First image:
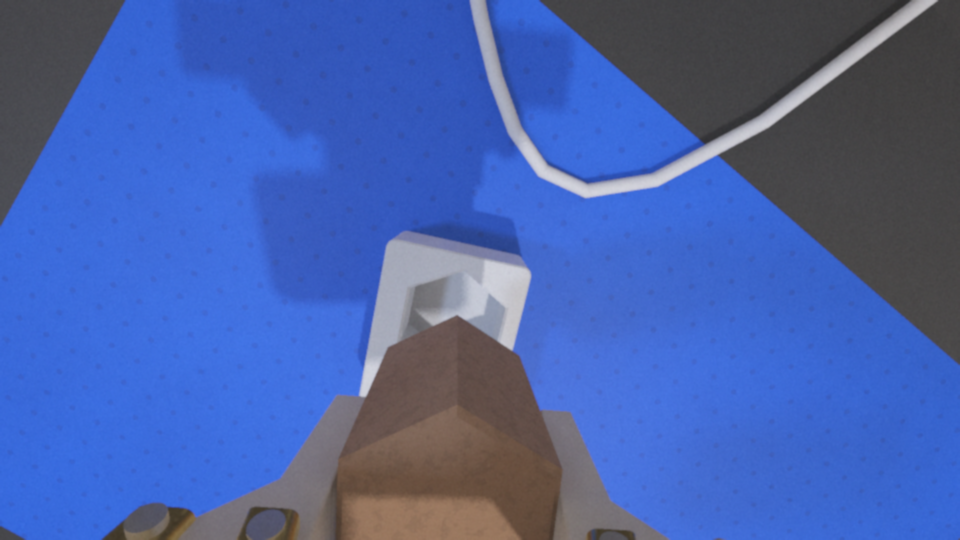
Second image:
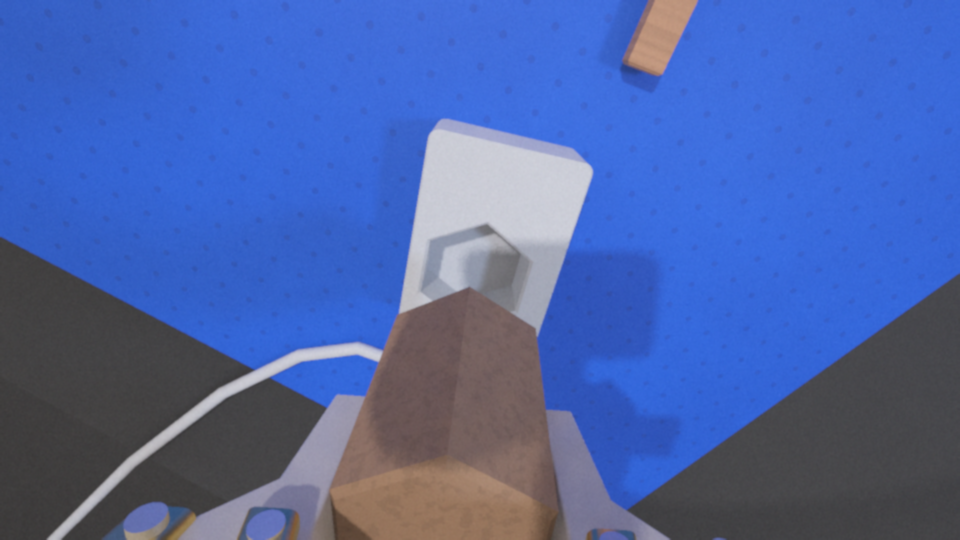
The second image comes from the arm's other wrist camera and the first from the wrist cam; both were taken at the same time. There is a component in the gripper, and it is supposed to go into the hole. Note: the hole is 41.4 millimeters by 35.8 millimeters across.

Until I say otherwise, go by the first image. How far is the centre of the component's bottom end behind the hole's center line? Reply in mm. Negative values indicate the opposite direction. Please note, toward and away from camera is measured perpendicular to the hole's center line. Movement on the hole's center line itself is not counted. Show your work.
The first image: leading end at (451, 384), hole at (452, 324)
The second image: leading end at (463, 350), hole at (474, 278)
Let g be the gap along the axis, d the offset away from the first image's camera, and s the offset to the right in the first image
s ≈ 2.0 mm
In the first image it looks 16.0 mm out along the axis: 0.32 g + 0.95 d - 0.02 s = 16.0
In the second image it looks 19.1 mm out along the axis: 0.46 g - 0.89 d - 0.08 s = 19.1
Solving: g = 45.1 mm, d = 1.7 mm
Answer: +1.7
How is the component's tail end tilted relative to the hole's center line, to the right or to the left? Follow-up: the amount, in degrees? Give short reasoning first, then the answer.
Leading end at (451, 384)
50 mm back along its center line: (447, 525)
If it were straight, that would be at (435, 531)
The difference has a component of 10.7 px to the right
At about 6.38 px/mm, that's 10.7 / 6.38 = 1.7 mm
Its tail end leans asin(1.7 / 50) = 2° that way, so its leading end points to the left
Answer: right, 2 deg
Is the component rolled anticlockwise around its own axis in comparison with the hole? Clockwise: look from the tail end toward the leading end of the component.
yes
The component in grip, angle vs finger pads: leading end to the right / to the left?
left
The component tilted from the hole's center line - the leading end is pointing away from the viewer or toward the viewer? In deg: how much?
away, 1 deg
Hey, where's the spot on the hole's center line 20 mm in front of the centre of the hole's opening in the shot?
(449, 344)
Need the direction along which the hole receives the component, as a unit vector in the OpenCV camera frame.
[-0.02, -0.20, 0.98]
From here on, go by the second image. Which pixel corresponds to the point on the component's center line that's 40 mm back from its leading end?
(447, 488)
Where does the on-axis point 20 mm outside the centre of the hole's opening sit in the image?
(473, 307)
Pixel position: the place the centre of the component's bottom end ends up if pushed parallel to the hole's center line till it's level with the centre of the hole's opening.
(469, 273)
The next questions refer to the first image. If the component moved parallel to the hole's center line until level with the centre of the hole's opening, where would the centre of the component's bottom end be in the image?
(457, 329)
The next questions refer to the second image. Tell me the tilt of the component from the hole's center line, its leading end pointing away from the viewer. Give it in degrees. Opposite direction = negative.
-1
